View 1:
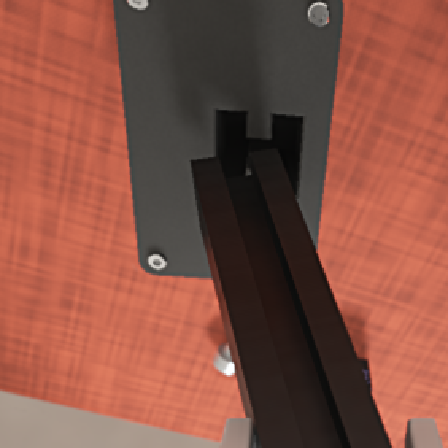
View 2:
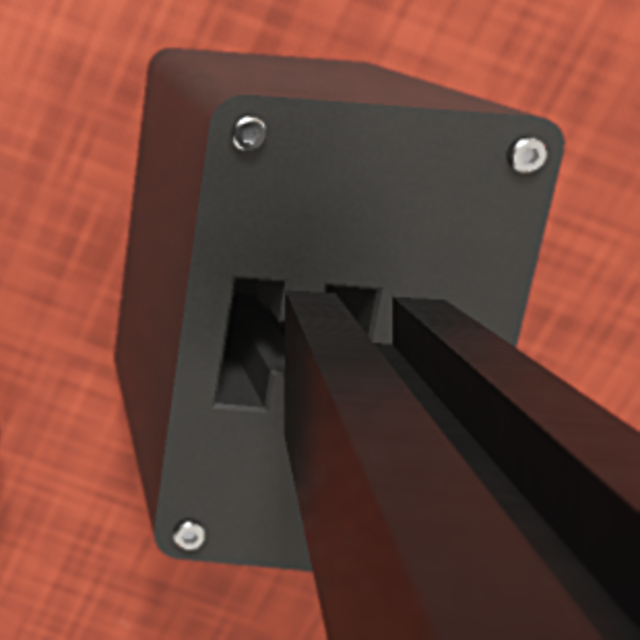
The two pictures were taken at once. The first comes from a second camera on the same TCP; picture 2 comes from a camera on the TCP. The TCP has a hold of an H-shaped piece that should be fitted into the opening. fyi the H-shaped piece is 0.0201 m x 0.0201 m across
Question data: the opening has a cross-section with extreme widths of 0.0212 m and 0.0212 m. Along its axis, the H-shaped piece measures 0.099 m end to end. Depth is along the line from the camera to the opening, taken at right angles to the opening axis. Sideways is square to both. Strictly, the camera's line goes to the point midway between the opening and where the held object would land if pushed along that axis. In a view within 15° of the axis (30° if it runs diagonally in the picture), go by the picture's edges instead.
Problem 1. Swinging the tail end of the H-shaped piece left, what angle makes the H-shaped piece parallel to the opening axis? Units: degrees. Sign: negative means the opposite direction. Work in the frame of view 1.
16
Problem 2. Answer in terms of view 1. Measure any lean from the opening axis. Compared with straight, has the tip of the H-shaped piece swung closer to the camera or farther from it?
closer
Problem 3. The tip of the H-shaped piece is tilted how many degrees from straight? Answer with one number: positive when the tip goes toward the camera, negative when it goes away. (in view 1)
+11°
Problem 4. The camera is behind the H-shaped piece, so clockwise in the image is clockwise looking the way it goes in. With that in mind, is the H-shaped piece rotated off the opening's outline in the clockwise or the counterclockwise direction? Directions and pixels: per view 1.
It's rotated off in the counterclockwise direction.
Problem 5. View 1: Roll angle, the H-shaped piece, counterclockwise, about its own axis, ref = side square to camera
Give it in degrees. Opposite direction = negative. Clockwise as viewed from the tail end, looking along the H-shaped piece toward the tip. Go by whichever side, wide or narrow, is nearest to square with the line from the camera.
-10
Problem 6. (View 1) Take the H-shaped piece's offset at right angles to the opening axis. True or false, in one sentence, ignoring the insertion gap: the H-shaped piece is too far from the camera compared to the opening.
True, it is too far from the camera.
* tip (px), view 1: (235, 185)
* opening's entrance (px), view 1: (258, 155)
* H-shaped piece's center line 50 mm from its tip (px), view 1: (285, 347)
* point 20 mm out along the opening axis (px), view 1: (255, 191)
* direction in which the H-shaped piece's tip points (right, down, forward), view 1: [-0.27, -0.77, 0.58]
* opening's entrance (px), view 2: (295, 349)
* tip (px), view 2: (361, 365)
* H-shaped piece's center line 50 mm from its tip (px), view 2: (461, 525)
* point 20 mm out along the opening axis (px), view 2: (346, 422)
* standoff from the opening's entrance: 10.8 mm
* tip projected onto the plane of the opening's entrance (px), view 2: (332, 330)
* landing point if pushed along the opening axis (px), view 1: (238, 167)
